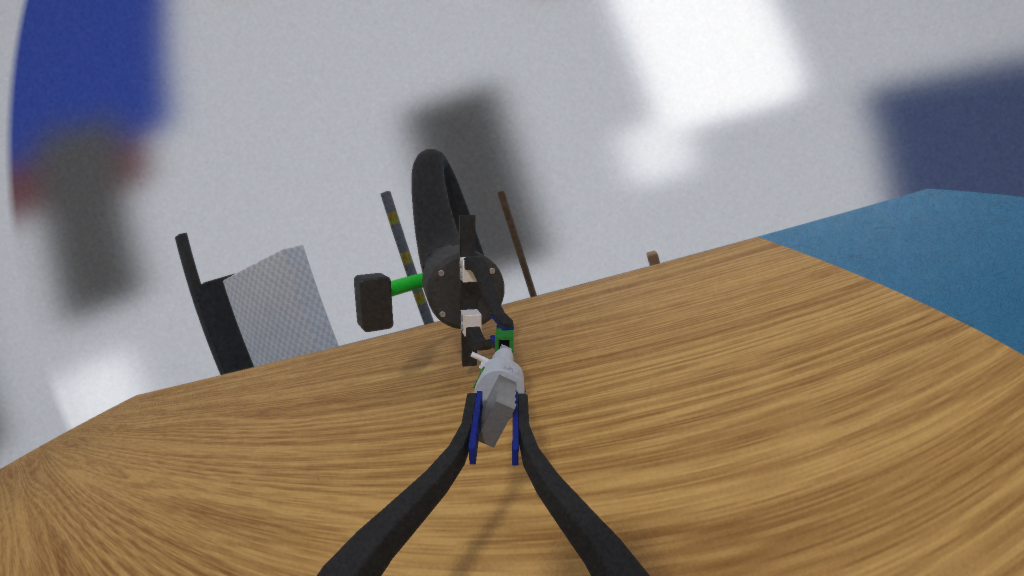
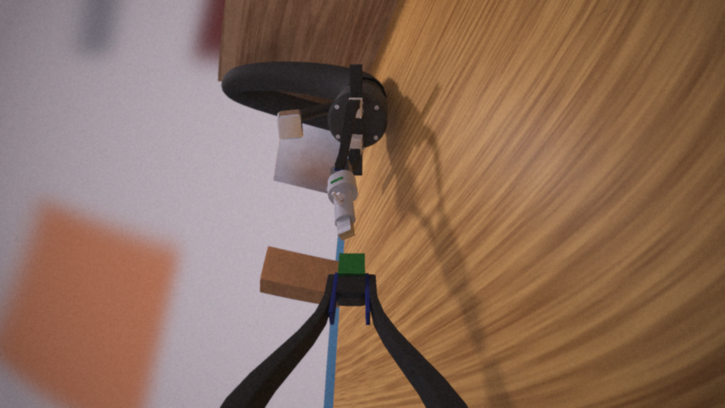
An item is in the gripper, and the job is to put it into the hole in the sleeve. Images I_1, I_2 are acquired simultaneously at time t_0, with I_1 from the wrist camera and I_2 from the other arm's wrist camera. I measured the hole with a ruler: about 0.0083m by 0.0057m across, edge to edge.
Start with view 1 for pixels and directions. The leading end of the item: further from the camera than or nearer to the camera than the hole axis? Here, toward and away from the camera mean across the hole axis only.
nearer

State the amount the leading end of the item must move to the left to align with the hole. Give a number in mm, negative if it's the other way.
-0.3

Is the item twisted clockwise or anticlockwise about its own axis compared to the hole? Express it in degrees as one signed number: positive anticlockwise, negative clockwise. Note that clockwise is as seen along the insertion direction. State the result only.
-25

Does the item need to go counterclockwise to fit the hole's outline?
Yes

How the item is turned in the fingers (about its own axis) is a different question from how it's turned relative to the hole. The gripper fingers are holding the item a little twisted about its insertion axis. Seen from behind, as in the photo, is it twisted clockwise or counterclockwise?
Clockwise

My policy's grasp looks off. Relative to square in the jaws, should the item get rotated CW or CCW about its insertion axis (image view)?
CCW

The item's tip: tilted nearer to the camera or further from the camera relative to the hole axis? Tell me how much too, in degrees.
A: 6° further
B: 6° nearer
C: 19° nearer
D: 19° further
A

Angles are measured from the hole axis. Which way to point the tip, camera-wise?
Toward the camera.

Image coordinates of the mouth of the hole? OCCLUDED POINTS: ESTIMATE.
[504, 347]

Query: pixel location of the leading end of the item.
[503, 353]

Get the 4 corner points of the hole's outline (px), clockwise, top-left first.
[498, 339], [509, 339], [509, 354], [498, 354]

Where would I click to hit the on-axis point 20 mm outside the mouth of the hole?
[503, 362]

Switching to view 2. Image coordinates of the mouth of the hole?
[352, 260]

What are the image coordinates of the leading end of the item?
[346, 235]

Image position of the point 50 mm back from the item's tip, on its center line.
[342, 186]

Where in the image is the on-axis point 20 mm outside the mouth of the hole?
[353, 233]

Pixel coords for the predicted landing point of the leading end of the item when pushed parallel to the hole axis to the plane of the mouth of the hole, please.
[344, 259]

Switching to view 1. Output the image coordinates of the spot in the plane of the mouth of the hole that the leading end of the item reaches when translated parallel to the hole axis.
[504, 340]
